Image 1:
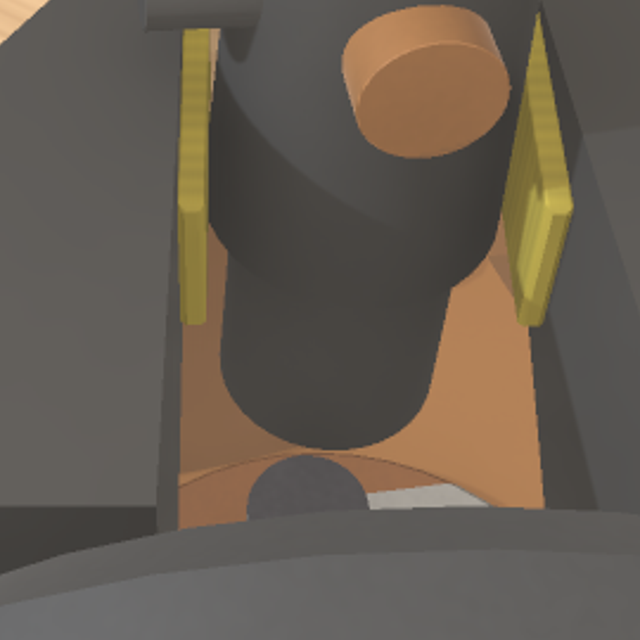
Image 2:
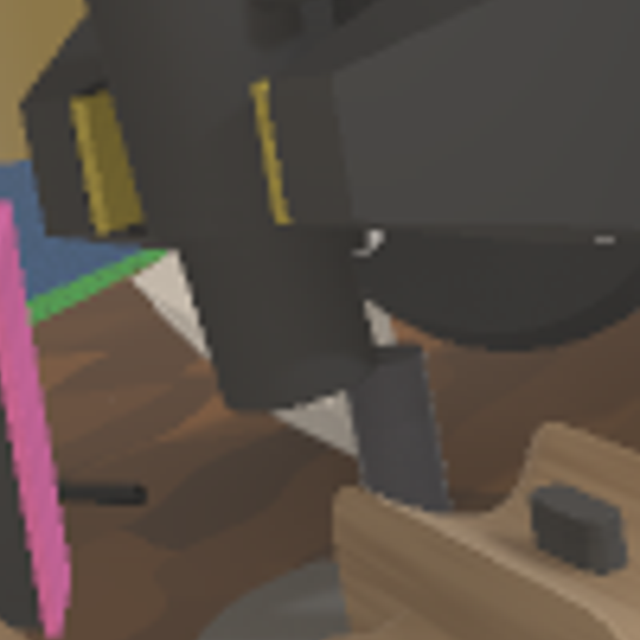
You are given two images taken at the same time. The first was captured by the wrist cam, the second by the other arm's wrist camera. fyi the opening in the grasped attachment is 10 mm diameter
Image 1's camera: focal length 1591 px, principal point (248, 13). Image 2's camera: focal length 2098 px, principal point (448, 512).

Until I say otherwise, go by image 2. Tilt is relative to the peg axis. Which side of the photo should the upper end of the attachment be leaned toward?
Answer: The right.

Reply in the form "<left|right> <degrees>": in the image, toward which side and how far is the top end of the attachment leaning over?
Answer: left 5

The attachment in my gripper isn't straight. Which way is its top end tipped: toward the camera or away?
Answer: Toward the camera.

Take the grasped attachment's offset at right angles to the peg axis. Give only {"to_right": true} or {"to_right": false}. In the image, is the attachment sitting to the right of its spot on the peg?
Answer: {"to_right": false}

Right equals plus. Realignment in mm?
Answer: 8.9 mm

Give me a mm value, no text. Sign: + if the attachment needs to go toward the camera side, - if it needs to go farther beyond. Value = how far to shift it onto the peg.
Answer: -8.9

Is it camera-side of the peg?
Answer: Yes.
